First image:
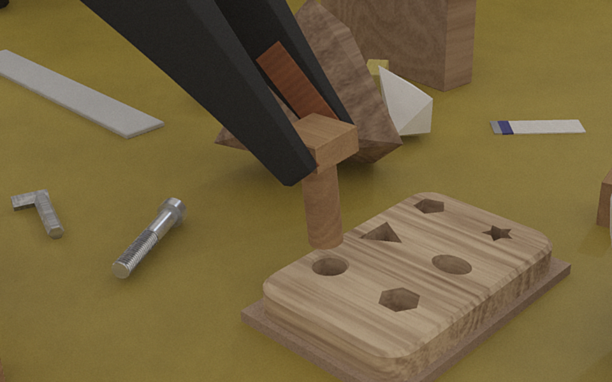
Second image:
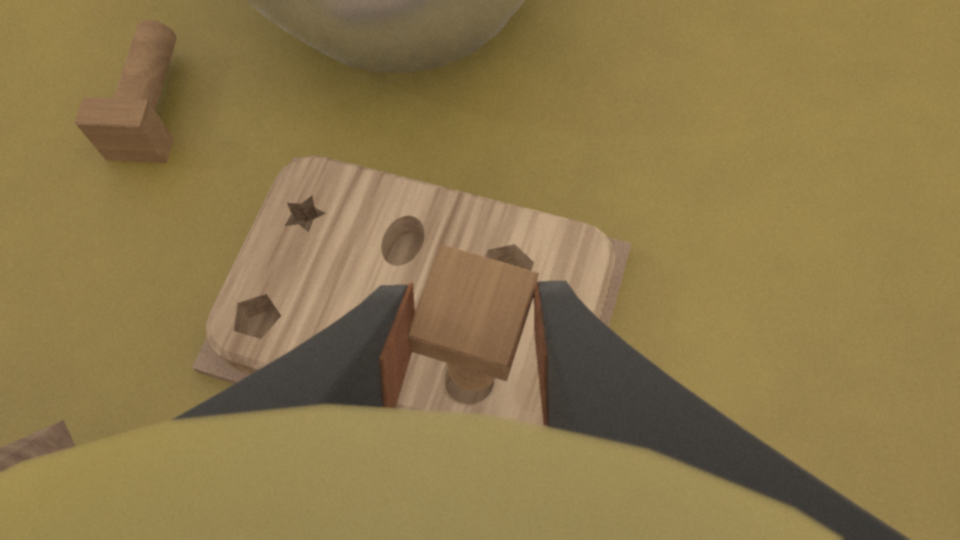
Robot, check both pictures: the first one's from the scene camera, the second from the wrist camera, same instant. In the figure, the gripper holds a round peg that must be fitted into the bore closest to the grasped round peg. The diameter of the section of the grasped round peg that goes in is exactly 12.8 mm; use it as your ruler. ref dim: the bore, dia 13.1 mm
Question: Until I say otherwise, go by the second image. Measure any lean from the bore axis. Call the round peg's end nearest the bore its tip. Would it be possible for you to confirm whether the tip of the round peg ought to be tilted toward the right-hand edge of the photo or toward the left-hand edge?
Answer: It ought to be tilted toward the right-hand edge.
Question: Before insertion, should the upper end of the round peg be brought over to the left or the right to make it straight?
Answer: left
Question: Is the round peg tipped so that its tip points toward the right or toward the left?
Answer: Its tip points toward the left.
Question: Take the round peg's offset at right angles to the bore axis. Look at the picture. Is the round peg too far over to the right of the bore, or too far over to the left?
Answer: right
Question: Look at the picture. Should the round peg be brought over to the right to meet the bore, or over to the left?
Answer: left
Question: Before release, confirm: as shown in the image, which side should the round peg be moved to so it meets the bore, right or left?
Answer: Left
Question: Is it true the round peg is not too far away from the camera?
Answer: Yes
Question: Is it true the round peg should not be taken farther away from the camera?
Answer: No
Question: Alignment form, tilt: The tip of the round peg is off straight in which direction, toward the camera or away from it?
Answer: The tip is off straight by 4° away from the camera.
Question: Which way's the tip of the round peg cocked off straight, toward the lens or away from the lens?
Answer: Away
